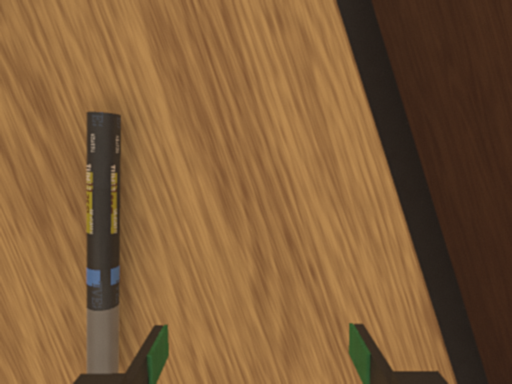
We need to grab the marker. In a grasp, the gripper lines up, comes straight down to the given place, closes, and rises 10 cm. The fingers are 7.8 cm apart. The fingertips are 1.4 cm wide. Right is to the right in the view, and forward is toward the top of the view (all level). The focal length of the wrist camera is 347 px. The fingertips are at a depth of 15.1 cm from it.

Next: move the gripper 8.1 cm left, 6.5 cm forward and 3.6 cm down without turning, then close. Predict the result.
It's held firmly, and lifts cleanly.

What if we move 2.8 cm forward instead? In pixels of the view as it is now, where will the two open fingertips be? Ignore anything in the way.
[167, 277] and [350, 276]

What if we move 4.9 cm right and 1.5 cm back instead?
[282, 372] and [461, 371]
